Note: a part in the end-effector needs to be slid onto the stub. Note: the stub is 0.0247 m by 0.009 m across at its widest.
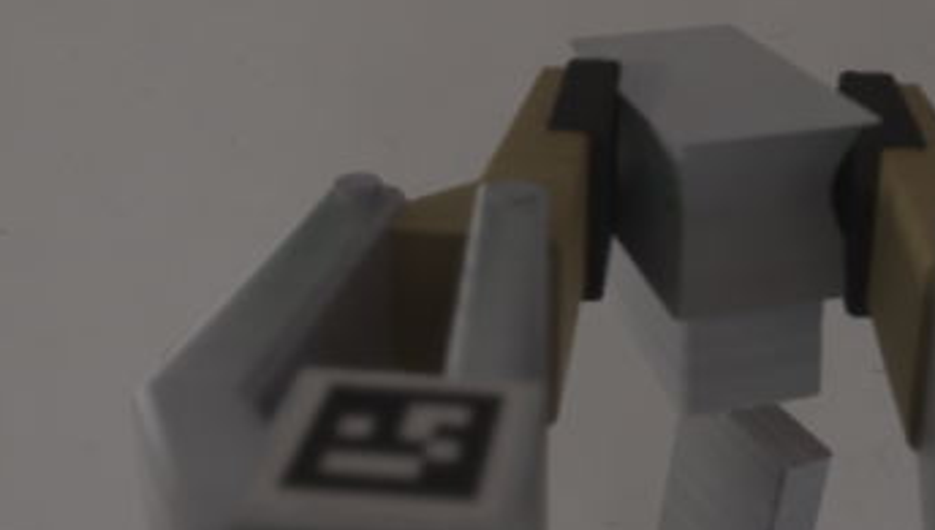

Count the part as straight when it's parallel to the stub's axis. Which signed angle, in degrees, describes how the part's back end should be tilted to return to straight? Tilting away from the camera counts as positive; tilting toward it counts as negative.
-3°
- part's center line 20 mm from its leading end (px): [707, 212]

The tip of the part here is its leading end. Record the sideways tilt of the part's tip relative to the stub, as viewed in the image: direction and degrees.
Right, 10°

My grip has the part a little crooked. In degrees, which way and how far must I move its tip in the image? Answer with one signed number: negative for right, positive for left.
10°
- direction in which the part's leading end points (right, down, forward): [0.03, 0.96, 0.28]

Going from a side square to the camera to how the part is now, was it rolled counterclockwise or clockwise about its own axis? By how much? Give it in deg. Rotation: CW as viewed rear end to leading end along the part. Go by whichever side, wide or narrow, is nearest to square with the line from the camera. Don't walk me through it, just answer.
19° counterclockwise

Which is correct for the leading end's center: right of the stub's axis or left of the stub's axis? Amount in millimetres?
8.5 mm left

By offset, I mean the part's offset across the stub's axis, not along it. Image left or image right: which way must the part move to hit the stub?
Image right

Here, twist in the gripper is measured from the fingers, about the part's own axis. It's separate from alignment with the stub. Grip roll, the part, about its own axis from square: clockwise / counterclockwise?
counterclockwise

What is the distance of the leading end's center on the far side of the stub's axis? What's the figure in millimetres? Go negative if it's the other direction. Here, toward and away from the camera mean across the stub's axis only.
-3.6
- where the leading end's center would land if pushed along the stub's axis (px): [695, 413]
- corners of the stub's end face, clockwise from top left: [682, 373], [729, 361], [836, 455], [786, 471]

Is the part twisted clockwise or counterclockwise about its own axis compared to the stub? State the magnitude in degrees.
17° clockwise

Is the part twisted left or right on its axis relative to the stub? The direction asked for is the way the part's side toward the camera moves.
left
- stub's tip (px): [756, 412]
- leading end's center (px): [707, 345]
